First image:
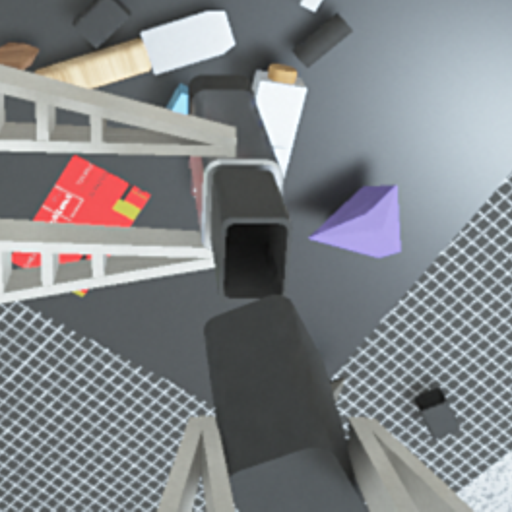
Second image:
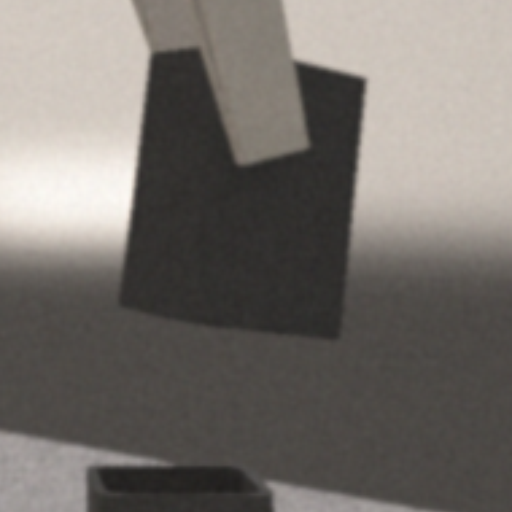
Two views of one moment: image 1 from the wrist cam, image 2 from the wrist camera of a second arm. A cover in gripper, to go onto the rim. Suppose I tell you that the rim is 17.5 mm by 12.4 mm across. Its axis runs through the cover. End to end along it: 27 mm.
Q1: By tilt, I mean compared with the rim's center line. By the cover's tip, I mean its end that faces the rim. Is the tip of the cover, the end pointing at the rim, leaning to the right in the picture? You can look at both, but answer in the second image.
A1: No
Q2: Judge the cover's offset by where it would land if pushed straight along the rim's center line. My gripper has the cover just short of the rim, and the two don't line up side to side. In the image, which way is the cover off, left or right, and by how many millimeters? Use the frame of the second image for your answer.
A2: Right, 5 mm
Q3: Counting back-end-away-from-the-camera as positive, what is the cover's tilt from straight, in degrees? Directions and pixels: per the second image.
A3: 3 degrees
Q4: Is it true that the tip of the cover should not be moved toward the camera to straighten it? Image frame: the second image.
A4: Yes
